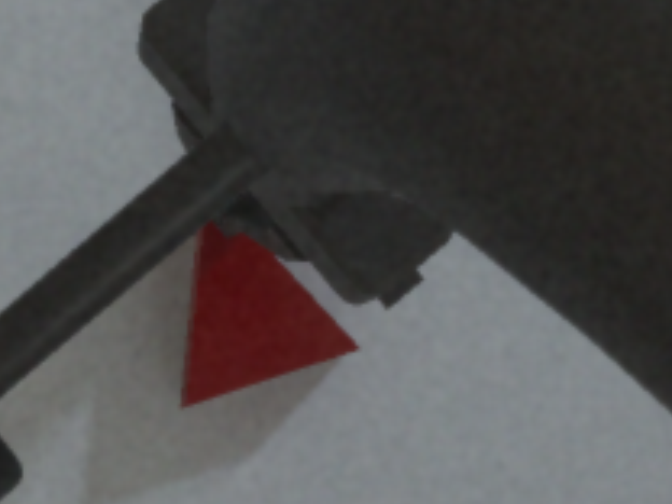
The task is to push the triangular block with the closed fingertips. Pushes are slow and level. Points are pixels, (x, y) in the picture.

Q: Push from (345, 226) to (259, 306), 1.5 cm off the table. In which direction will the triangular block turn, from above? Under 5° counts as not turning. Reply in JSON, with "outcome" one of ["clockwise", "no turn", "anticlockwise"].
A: {"outcome": "no turn"}
